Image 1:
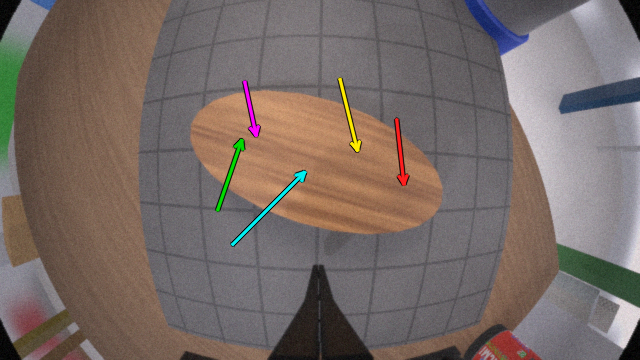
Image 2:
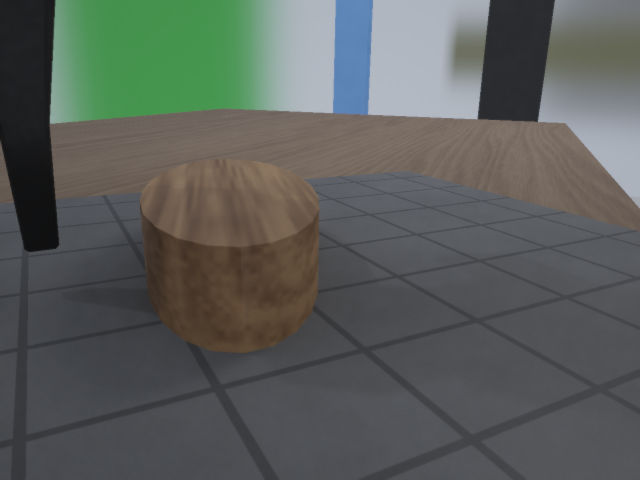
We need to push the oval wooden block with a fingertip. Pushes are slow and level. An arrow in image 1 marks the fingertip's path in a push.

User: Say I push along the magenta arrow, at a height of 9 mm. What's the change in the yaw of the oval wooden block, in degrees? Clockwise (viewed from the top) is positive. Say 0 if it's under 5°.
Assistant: -14
